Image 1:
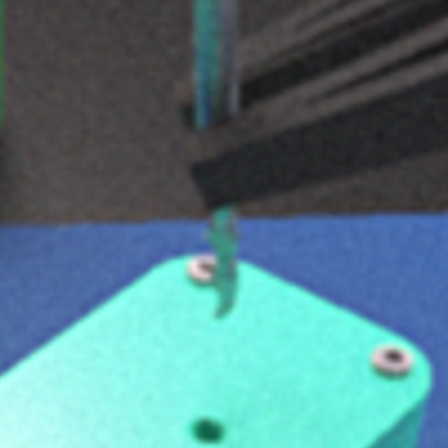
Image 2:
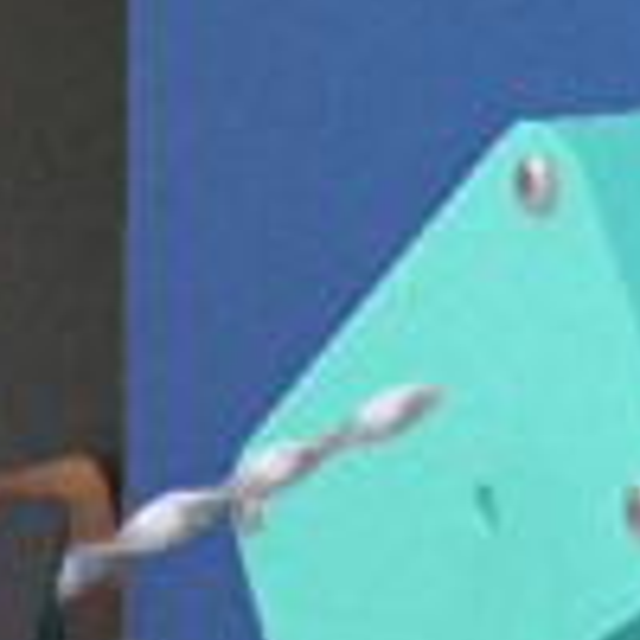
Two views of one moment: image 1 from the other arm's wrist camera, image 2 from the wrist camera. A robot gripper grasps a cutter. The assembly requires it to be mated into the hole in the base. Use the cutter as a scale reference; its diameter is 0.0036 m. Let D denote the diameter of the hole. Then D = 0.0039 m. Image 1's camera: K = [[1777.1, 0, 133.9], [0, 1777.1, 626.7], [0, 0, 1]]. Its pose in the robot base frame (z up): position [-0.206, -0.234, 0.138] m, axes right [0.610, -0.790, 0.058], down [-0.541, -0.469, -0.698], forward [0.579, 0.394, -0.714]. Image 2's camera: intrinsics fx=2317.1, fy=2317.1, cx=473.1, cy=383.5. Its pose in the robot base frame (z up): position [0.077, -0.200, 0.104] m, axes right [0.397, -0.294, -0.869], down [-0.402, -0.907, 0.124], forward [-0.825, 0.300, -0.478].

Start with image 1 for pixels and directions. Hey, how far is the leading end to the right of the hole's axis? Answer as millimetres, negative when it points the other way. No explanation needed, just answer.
0.4
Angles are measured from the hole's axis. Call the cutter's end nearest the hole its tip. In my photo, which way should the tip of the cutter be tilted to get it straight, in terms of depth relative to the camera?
Toward the camera
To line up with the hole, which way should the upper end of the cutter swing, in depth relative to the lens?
Away from the lens
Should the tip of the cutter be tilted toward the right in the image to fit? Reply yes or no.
no
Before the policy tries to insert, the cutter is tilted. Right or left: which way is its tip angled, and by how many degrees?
Right, 4 degrees
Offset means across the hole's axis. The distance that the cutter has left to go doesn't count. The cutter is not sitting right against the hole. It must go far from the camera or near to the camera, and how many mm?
Near to the camera, by 12.6 mm.
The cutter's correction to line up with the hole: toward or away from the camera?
Toward
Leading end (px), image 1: [224, 309]
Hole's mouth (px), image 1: [207, 430]
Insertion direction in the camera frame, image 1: [-0.06, 0.70, 0.71]
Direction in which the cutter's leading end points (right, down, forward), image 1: [0.07, 0.32, 0.95]
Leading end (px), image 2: [436, 392]
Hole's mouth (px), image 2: [484, 508]
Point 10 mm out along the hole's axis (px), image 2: [372, 527]
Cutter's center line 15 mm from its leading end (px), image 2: [255, 480]
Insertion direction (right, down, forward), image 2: [0.87, -0.12, 0.48]
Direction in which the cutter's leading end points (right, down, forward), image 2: [0.89, -0.43, 0.14]
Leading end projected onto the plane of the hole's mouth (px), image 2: [516, 381]
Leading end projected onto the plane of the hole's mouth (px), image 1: [218, 360]
